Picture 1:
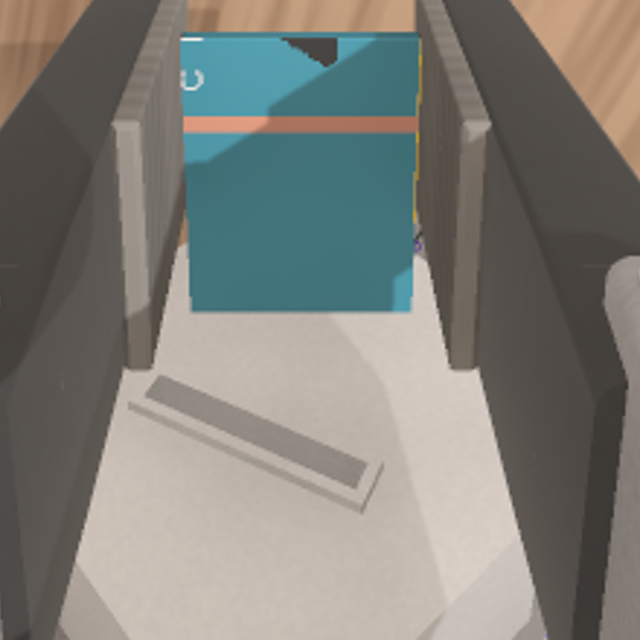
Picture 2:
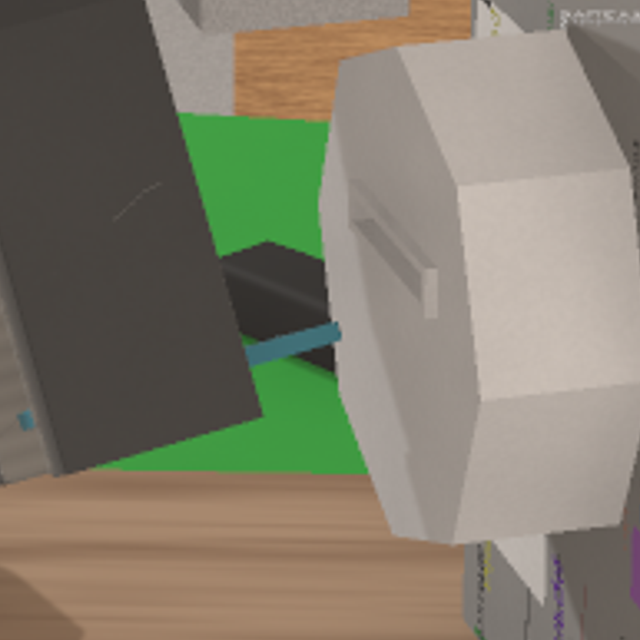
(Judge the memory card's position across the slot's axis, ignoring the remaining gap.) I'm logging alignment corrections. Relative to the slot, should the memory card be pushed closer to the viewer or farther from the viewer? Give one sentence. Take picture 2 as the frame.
It should be pushed closer to the viewer.
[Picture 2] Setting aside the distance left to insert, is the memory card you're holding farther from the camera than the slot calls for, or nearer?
Farther
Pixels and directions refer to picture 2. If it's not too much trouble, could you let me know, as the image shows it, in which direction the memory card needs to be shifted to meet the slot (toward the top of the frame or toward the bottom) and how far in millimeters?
Toward the top of the frame, 8.9 mm
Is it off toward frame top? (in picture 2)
No
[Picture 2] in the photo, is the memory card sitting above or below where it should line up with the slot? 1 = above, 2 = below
2
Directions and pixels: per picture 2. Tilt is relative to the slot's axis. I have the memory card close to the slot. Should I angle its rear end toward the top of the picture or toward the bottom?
Top
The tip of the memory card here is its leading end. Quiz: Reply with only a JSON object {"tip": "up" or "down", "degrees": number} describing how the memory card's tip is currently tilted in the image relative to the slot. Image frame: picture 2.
{"tip": "up", "degrees": 10}
